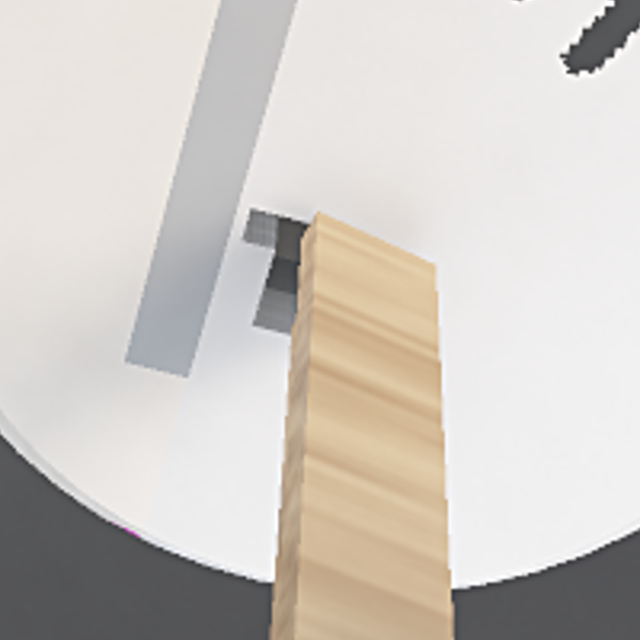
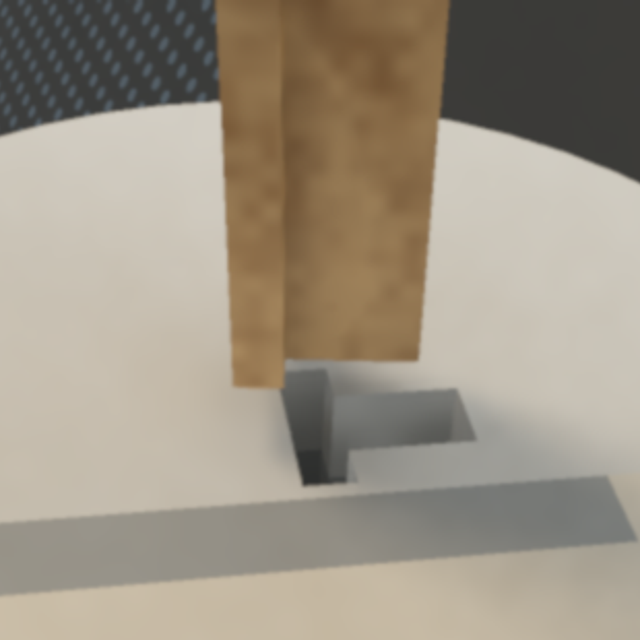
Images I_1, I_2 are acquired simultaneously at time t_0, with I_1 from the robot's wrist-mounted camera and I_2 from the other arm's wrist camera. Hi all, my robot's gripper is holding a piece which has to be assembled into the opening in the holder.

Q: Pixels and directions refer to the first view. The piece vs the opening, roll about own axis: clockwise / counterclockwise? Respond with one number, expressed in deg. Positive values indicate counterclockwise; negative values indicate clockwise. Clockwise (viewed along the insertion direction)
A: -11
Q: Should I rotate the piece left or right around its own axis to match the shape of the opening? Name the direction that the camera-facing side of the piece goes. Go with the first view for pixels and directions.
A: left
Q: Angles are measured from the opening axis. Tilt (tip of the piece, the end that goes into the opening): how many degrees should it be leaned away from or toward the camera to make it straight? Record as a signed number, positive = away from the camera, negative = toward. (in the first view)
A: -2°
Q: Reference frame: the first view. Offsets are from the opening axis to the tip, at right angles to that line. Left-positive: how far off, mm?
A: -3 mm
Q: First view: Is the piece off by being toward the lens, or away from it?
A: Toward the lens, 1 mm.
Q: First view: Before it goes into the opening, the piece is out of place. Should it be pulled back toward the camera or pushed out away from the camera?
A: Pushed out
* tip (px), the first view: (347, 286)
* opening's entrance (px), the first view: (298, 280)
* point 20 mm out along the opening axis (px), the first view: (282, 491)
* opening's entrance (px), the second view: (378, 420)
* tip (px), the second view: (328, 340)
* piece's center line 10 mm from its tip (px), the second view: (333, 107)
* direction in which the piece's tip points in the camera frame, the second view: [-0.01, 0.68, 0.73]
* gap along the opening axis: 2 mm
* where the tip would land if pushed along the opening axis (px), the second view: (325, 387)
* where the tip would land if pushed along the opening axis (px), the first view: (348, 264)
